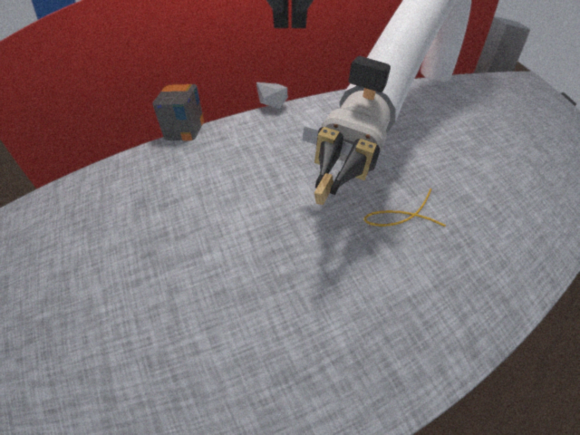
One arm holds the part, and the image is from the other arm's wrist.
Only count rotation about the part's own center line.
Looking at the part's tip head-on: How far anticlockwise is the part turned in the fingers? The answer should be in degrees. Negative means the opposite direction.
16

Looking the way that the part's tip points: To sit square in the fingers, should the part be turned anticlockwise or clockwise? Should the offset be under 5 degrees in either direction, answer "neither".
Anticlockwise

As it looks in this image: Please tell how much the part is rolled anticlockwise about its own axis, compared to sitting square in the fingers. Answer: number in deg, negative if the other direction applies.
16
